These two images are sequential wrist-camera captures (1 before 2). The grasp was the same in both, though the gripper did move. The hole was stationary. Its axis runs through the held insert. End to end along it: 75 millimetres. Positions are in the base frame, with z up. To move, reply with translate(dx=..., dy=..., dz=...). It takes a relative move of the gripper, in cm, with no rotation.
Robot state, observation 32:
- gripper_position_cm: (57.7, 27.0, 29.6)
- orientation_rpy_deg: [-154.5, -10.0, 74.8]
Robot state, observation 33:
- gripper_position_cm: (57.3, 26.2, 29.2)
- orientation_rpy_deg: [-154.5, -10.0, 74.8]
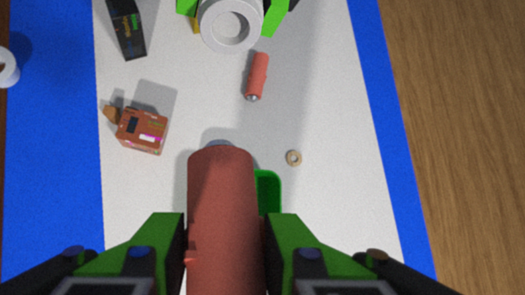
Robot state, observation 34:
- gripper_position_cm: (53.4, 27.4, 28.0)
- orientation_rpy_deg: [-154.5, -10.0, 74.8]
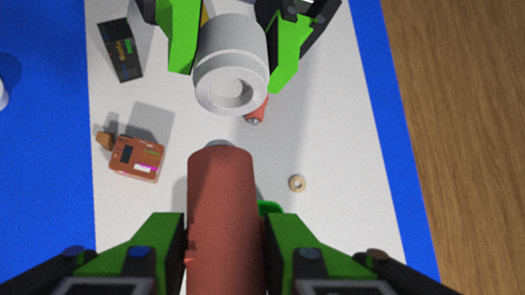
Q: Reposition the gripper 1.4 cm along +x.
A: translate(dx=1.4, dy=0.0, dz=0.0)
